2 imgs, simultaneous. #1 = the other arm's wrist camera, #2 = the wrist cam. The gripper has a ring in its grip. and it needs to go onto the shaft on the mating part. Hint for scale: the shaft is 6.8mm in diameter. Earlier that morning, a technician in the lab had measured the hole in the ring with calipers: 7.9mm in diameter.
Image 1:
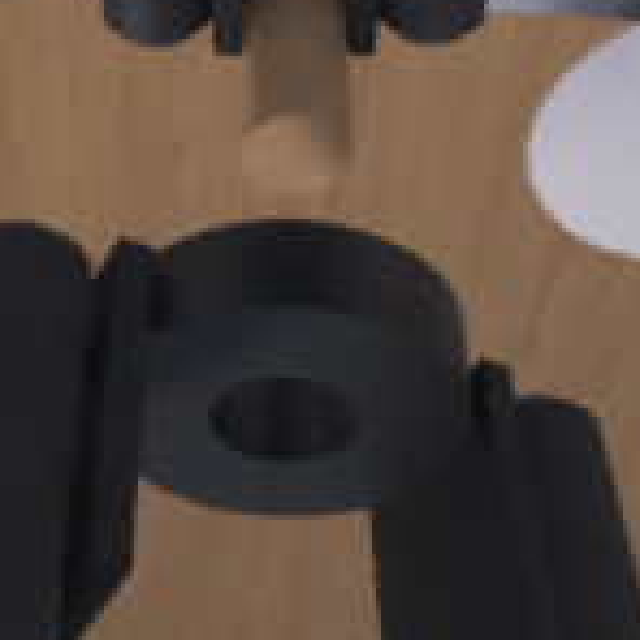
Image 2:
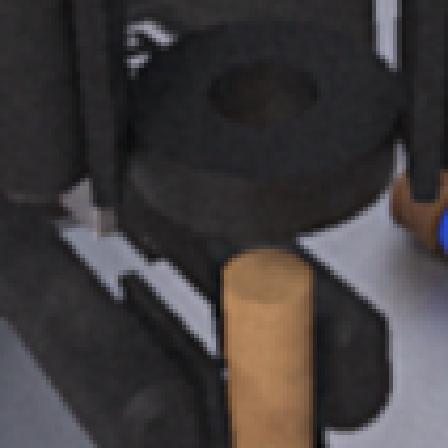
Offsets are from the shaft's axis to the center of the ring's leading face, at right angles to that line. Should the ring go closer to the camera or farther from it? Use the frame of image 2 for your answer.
Farther
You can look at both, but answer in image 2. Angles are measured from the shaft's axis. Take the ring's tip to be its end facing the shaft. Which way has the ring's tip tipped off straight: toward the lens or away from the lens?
Away from the lens, by 4.0°.
